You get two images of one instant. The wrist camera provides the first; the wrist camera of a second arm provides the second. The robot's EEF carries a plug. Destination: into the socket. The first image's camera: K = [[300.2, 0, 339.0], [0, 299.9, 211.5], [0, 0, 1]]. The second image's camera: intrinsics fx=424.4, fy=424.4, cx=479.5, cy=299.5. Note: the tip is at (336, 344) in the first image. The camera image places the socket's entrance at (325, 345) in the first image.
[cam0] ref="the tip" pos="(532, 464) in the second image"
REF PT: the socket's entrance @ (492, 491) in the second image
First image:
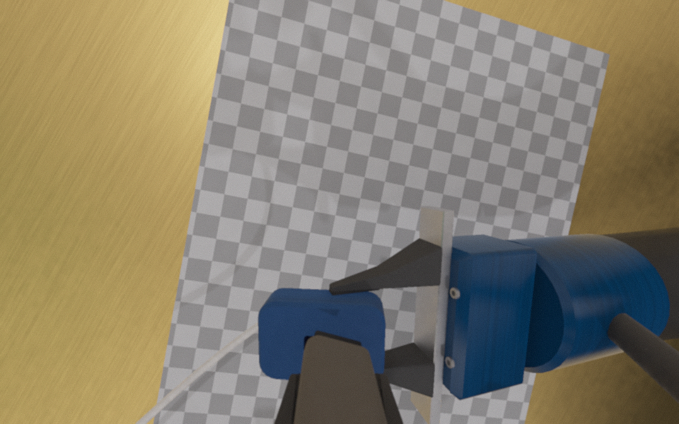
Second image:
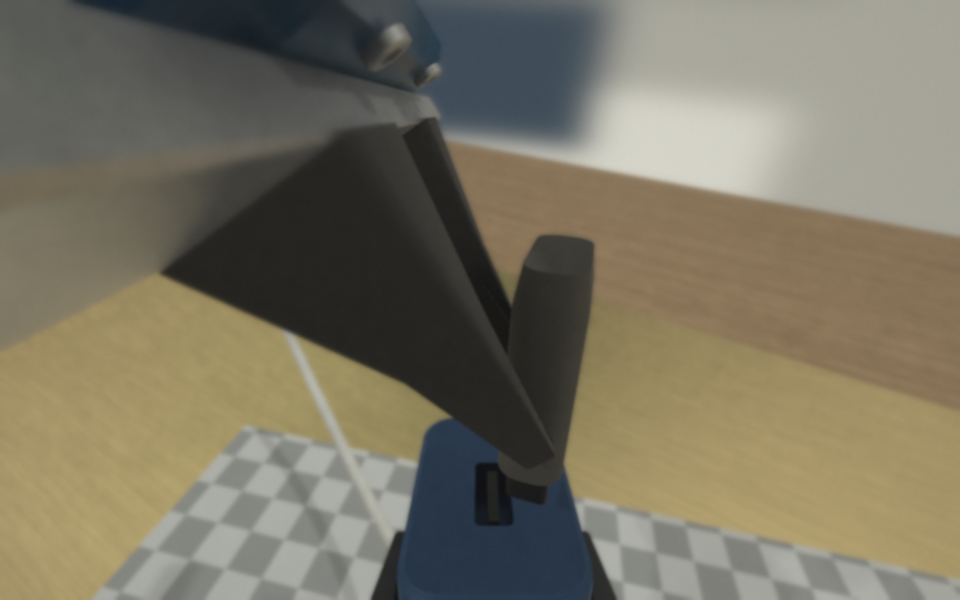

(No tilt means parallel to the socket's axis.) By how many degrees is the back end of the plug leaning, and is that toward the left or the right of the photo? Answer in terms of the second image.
3.3°, toward the right.

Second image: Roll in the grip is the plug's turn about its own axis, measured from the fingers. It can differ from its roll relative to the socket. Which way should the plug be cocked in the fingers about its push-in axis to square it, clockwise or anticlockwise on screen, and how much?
anticlockwise, 15.9°

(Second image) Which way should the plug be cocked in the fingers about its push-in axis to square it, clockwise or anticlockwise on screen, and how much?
anticlockwise, 15.9°

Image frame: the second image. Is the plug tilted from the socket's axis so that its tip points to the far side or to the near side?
Far side

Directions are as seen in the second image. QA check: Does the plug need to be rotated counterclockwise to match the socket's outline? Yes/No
Yes

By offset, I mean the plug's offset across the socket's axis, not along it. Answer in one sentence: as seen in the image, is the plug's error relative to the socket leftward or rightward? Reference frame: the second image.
Its error is rightward.

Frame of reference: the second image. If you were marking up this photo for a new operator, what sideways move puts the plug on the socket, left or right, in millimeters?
Left, 8.0 mm

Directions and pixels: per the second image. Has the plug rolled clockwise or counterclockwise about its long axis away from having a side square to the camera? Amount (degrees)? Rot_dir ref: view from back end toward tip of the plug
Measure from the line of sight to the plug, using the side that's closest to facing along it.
3.7° clockwise

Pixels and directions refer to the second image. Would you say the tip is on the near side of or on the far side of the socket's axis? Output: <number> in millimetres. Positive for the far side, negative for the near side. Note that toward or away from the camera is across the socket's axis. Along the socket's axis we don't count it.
-4.3

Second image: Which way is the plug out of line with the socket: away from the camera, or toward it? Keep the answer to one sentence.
It is out of line toward the camera.
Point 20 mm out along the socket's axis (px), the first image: (319, 379)
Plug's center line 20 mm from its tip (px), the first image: (338, 380)
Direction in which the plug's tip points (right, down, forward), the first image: [-0.04, -0.09, 0.99]
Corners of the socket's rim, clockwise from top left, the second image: (475, 462), (508, 462), (514, 526), (474, 526)
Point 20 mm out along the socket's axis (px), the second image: (493, 411)
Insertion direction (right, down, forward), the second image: [0.00, 0.95, 0.32]
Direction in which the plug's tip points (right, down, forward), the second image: [-0.05, 0.90, 0.42]
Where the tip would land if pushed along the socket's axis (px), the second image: (530, 509)
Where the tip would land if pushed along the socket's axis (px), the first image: (338, 329)

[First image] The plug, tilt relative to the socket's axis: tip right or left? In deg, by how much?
5.9° left

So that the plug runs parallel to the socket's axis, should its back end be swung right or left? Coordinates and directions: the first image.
Left
